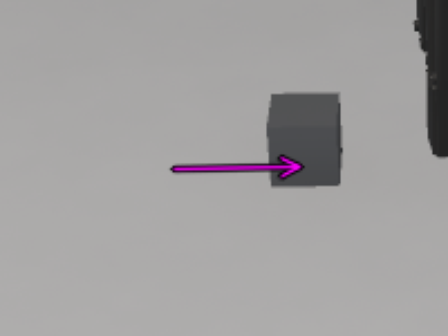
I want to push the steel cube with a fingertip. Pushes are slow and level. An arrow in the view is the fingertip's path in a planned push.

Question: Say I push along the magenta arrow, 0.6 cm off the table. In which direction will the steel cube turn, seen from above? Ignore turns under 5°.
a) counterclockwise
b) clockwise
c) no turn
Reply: a
